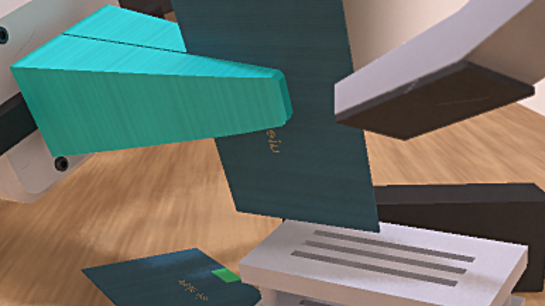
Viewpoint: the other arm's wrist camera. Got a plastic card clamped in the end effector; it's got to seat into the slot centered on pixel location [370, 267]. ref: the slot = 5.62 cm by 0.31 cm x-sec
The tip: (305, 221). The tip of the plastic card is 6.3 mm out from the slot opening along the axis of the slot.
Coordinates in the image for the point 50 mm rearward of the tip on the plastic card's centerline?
(268, 70)
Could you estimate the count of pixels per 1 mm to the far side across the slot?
1.7
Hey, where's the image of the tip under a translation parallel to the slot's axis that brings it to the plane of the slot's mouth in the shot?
(307, 238)
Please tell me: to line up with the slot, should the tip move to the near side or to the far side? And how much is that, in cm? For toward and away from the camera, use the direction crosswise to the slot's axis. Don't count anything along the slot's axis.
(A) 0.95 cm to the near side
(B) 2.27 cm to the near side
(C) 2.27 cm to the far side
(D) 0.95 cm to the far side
B
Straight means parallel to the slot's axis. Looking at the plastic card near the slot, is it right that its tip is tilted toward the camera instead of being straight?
No
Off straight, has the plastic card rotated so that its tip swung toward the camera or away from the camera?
Away from the camera
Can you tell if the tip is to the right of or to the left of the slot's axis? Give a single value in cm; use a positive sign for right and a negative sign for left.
-1.85
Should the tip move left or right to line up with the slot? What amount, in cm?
right, 1.85 cm
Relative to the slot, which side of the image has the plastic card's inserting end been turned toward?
Right
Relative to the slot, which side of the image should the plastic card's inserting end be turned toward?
Left
